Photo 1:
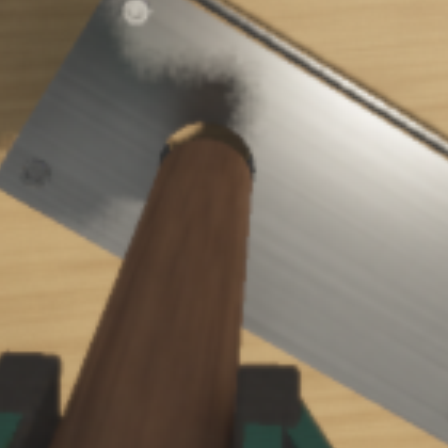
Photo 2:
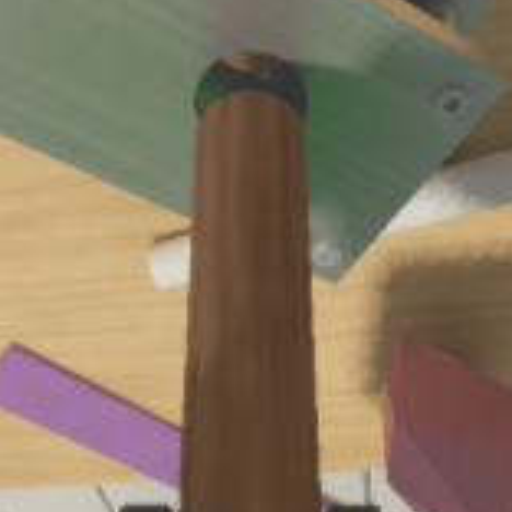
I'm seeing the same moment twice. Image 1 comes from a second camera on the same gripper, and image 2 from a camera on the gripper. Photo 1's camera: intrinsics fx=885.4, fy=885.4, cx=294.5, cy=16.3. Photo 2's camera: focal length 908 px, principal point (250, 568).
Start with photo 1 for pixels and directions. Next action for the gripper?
It's lined up and straight, so slide it straight in.
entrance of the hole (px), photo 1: (206, 170)
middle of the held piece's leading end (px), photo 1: (204, 185)
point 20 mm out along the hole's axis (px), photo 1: (199, 215)
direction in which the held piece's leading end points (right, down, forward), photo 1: [-0.02, -0.16, 0.99]
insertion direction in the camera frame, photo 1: [-0.05, -0.14, 0.99]
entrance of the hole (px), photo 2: (251, 106)
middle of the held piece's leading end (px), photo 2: (250, 142)
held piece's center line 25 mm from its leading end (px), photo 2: (250, 278)
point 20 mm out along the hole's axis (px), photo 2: (247, 208)
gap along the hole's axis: 7.5 mm
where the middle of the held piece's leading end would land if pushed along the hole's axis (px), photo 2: (251, 106)
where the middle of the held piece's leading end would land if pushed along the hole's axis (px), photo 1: (206, 170)
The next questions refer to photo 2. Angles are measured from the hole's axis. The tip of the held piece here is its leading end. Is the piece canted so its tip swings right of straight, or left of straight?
Left
